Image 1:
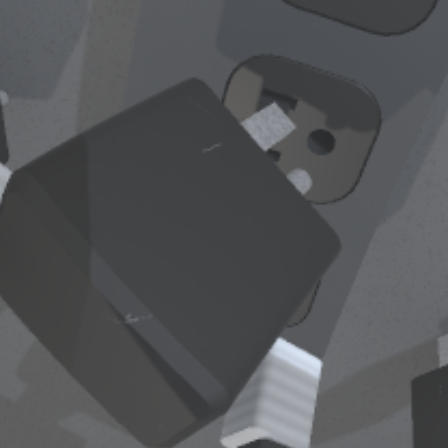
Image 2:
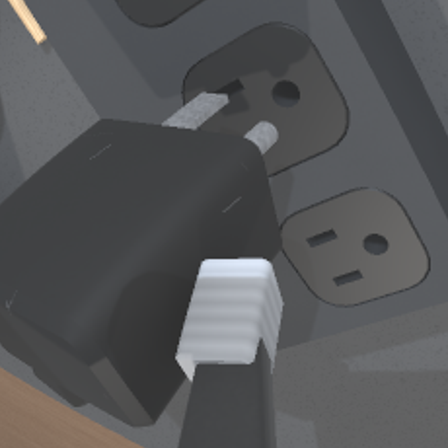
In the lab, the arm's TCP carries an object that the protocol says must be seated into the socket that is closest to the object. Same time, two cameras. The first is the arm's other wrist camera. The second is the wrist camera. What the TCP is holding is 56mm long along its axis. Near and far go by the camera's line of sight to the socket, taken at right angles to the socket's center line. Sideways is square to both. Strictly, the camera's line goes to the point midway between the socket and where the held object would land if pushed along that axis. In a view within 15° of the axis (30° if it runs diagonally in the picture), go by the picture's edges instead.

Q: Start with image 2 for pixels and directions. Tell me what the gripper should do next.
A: Swing the object's back end 17° to the right and 7° toward the top of the picture, pivoting on its leading end. Twist it 26° anticlockwise, as seen from its back end. Move the object 0.7 mm to the right and 0.5 mm toward the top of the picture. Then guide it straight in.
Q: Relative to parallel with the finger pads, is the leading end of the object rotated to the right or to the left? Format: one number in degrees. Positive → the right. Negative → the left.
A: +21
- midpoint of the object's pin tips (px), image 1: [281, 156]
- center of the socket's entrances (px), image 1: [293, 133]
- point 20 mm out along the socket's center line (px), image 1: [276, 185]
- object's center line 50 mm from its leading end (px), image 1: [111, 304]
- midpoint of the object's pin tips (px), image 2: [243, 127]
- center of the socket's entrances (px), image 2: [262, 106]
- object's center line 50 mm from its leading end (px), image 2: [58, 314]
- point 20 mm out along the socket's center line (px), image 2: [227, 147]
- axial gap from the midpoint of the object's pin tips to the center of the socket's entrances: 9.8 mm
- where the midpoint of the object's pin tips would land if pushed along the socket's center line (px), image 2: [259, 108]
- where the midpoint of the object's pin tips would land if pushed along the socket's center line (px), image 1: [289, 133]
